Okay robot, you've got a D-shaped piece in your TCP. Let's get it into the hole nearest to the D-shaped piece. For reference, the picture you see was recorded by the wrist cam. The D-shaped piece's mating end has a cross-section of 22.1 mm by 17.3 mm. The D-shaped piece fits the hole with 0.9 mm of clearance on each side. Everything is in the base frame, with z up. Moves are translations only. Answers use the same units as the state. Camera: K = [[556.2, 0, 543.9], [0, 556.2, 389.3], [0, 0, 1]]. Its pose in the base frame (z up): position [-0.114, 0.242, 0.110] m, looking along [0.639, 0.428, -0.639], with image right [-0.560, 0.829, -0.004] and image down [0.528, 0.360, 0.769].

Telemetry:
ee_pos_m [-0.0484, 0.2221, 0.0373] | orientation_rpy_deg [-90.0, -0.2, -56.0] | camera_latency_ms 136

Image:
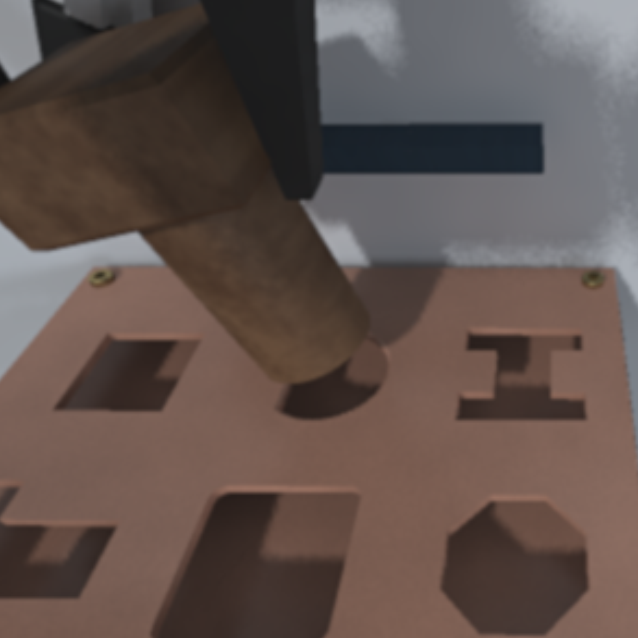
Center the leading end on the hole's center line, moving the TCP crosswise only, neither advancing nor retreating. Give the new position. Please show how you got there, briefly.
Now at [-0.0484, 0.2221, 0.0373]
Move by [0.0001, -0.0002, 0.0002]
x: -0.0484 + 0.0001 = -0.0483
y: 0.2221 - 0.0002 = 0.2219
z: 0.0373 + 0.0002 = 0.0375
Answer: [-0.0483, 0.2219, 0.0375]
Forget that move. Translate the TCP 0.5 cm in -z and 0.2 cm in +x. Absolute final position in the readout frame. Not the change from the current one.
[-0.0464, 0.2221, 0.0323]
